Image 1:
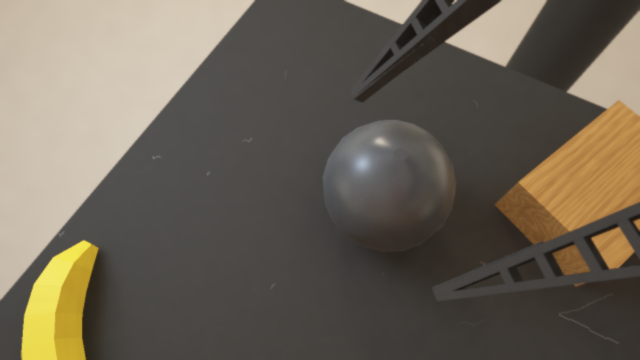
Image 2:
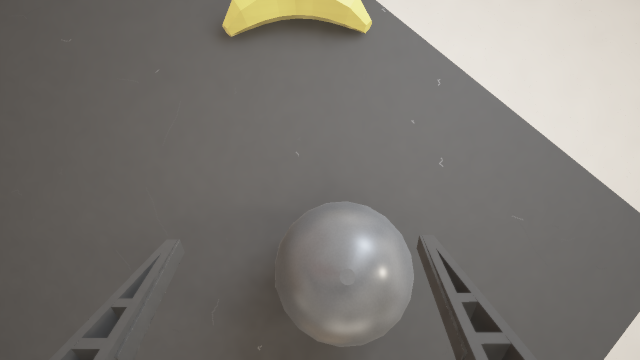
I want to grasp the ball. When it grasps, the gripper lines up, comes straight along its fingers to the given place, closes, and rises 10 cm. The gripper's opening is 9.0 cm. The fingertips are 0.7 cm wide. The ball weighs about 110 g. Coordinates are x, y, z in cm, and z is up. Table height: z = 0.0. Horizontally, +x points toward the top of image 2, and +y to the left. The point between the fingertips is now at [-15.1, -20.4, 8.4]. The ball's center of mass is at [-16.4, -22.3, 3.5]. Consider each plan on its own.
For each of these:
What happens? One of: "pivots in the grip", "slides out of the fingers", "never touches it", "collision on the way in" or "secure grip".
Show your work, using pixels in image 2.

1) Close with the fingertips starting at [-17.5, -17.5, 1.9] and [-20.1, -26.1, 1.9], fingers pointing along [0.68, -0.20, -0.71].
Open fingertips: [258, 286] and [411, 336]
Their height above the table: 1.9 cm
Way in: clear.
The fingers overlap it by 1.9 cm from their tips.
They meet a corner or a slope.
That's too steep for friction to hold.
Answer: slides out of the fingers

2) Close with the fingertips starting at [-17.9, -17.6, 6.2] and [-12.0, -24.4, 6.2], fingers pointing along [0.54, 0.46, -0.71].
Open fingertips: [238, 308] and [389, 178]
Their height above the table: 6.2 cm
Way in: clear.
The fingers overlap it by 1.6 cm from their tips.
They meet a corner or a slope.
That's too steep for friction to hold.
Answer: slides out of the fingers

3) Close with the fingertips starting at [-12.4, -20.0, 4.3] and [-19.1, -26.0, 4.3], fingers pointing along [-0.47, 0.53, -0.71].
Open fingertips: [299, 192] and [421, 328]
Their height above the table: 4.3 cm
Way in: clear.
The fingers overlap it by 2.3 cm from their tips.
Width at the pads: 6.6 cm
Once gripped, the pads press on it about 20° from head-on.
Weight: about 110 g
Center of mass: [342, 269]
The pads can hold that.
Answer: secure grip
